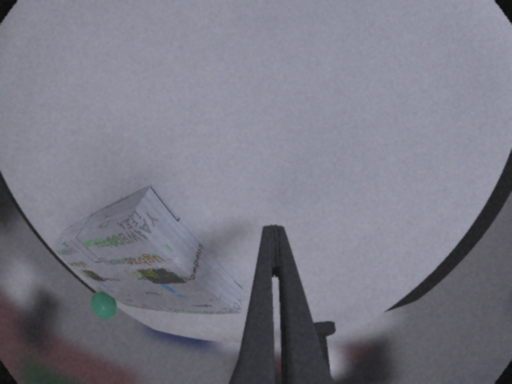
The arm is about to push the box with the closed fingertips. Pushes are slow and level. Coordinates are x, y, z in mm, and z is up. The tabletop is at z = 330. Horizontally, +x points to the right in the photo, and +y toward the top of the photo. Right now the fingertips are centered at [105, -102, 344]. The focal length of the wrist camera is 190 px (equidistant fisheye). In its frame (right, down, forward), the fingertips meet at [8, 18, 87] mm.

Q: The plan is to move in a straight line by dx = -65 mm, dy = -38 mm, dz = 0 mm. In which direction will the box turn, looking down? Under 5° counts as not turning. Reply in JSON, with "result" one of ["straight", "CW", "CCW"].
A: {"result": "straight"}

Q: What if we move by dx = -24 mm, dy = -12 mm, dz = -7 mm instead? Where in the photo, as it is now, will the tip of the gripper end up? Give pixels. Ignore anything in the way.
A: [226, 234]

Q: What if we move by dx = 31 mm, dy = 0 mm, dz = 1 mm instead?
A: [335, 231]
